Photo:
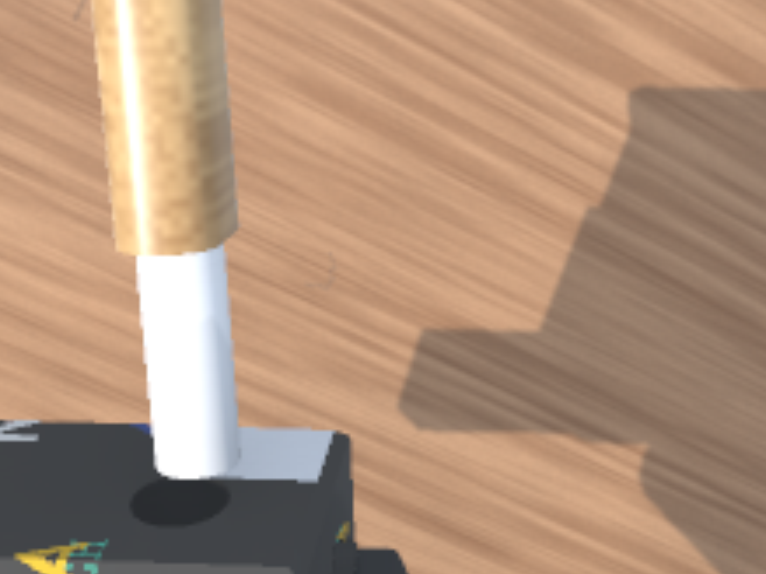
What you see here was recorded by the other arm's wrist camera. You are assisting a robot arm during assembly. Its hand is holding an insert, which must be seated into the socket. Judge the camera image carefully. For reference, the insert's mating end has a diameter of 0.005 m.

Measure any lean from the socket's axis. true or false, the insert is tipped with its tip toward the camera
true

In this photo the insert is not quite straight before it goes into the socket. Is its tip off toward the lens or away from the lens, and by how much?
Toward the lens, 9°

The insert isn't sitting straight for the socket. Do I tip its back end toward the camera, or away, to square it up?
Toward

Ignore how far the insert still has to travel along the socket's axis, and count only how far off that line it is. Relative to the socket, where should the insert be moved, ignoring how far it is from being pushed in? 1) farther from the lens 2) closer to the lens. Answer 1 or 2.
2

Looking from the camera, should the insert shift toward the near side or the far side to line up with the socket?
Near side

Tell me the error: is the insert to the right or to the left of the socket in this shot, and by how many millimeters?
To the right, 1 millimeter

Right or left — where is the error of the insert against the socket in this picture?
Right

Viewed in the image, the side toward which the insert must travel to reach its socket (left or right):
Left
